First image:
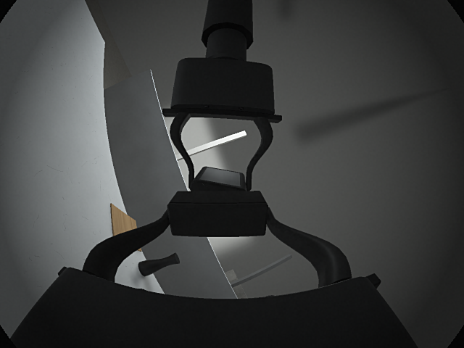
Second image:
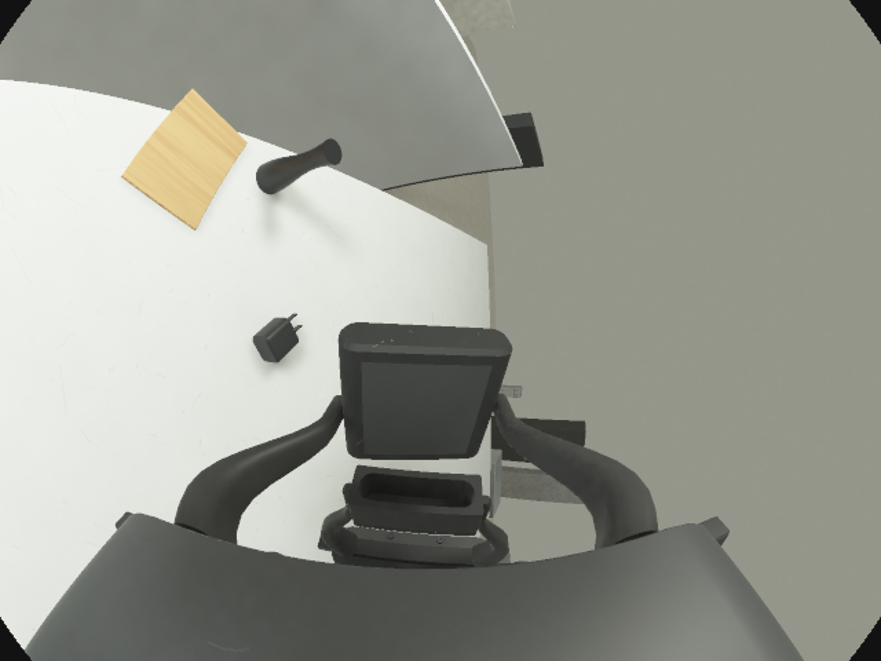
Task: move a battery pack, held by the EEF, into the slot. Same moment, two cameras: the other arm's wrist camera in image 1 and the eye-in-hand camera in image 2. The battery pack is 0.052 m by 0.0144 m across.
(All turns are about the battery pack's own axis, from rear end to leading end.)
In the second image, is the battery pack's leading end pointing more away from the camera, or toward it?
away

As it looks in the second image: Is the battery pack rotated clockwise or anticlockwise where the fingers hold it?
anticlockwise

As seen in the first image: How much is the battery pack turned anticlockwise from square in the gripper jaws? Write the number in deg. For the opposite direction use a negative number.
-6

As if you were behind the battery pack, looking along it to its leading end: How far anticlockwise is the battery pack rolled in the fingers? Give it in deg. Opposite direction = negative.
6
